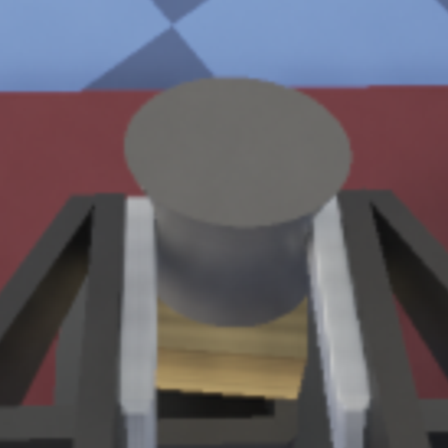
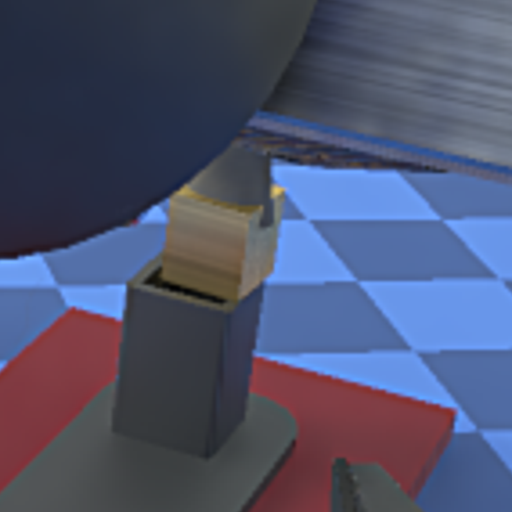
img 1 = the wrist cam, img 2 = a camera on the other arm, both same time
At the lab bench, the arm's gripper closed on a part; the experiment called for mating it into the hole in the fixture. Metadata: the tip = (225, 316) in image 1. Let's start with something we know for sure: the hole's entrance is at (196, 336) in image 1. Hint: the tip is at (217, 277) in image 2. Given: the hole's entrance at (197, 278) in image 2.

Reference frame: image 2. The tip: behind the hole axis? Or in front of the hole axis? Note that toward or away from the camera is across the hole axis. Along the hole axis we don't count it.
behind
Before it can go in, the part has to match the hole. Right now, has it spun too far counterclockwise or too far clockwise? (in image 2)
clockwise
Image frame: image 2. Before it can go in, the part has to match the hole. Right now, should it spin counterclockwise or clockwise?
counterclockwise
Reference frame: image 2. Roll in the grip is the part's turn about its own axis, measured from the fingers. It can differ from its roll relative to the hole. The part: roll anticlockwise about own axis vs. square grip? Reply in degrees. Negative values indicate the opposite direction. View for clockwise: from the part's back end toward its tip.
-5.0
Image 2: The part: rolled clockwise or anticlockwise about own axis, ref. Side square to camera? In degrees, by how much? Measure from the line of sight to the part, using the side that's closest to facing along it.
clockwise, 22.1°
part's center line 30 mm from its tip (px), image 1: (235, 174)
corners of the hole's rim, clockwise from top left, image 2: (140, 283), (172, 253), (252, 274), (223, 305)
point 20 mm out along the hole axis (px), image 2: (216, 133)
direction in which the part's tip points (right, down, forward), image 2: [-0.08, 0.85, 0.52]
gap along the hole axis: 0.2 mm
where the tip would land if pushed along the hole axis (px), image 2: (217, 279)
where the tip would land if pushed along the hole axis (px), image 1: (225, 317)
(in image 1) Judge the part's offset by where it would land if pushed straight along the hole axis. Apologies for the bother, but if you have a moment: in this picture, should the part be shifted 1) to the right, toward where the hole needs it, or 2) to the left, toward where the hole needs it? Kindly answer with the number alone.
2
